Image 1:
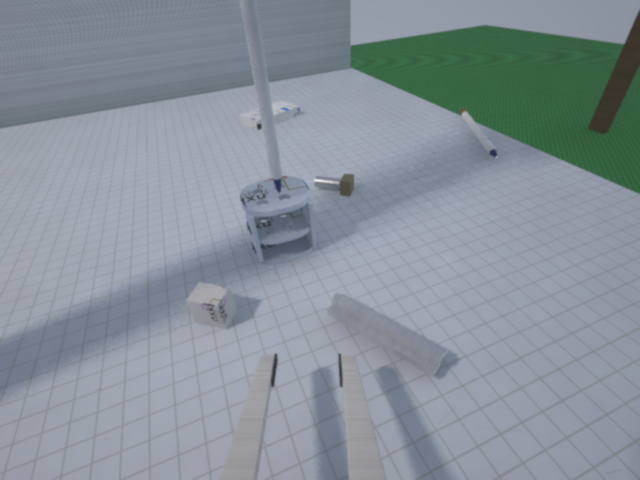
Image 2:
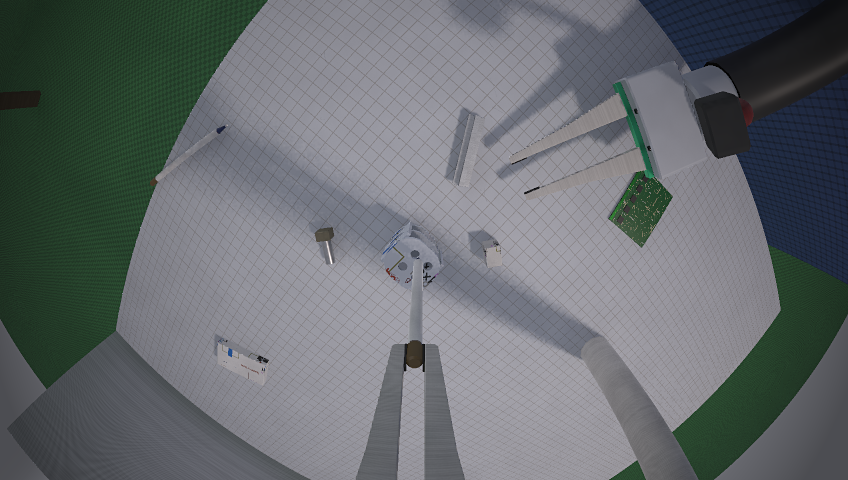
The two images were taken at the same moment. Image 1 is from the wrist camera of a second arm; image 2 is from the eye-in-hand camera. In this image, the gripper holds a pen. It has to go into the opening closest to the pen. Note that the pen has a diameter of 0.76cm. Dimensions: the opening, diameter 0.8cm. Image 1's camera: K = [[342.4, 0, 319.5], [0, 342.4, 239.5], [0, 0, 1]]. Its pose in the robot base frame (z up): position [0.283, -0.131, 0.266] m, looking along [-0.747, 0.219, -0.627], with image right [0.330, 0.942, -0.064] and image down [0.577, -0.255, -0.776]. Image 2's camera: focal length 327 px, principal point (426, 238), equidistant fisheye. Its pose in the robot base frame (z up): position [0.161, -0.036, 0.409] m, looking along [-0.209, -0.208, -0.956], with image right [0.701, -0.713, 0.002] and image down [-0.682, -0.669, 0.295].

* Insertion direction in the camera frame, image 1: [0.06, 0.78, 0.63]
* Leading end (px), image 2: (418, 257)
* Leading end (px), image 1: (280, 196)

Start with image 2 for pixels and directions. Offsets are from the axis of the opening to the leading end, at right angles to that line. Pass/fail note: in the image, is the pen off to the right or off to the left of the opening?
Off to the right
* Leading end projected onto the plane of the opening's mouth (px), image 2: (418, 256)
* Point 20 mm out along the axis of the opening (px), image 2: (414, 263)
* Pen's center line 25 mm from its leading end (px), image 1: (274, 161)
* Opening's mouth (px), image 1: (284, 197)
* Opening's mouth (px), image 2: (415, 254)

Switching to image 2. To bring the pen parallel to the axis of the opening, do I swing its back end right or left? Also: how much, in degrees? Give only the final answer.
0.4° left
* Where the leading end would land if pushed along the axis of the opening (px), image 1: (280, 199)
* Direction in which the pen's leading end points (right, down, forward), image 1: [0.07, 0.77, 0.63]
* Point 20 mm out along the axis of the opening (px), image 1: (280, 170)
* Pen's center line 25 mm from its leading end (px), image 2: (417, 268)
